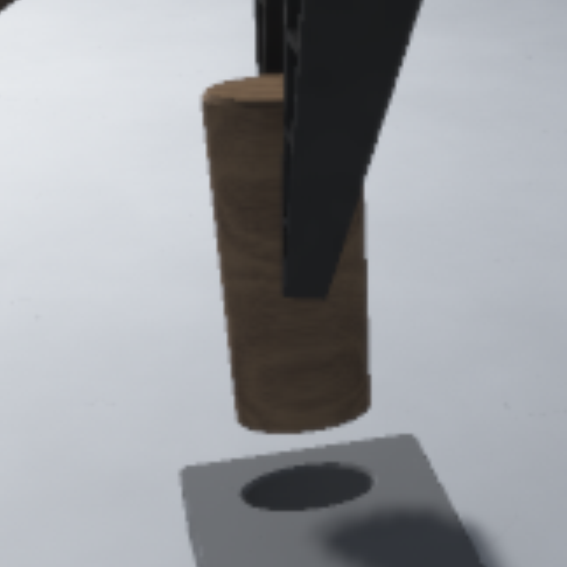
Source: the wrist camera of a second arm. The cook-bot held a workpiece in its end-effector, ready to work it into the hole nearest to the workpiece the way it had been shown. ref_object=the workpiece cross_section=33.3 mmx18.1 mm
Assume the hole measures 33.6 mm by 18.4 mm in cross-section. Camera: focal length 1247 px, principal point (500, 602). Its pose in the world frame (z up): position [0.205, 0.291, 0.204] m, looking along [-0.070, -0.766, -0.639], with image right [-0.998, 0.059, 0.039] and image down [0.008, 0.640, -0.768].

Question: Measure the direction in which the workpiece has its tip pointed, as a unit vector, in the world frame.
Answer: [0.00, 0.00, -1.00]
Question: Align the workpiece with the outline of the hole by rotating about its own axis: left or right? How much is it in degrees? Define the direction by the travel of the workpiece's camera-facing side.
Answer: 0 degrees
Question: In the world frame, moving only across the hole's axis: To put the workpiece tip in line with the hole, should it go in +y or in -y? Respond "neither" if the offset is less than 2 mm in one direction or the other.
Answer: neither
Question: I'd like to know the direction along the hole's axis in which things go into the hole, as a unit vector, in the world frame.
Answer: [0.00, 0.00, -1.00]
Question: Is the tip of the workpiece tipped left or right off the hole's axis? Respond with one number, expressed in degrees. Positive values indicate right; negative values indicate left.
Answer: 0
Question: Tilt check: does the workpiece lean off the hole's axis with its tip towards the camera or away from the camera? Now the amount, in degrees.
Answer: 0 degrees
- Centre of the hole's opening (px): (309, 486)
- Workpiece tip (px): (304, 415)
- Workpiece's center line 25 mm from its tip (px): (298, 322)
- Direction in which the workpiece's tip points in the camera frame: [-0.04, 0.77, 0.64]
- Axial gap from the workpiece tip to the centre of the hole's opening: 21.1 mm
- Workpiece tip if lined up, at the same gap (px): (304, 415)
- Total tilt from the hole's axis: 0 degrees
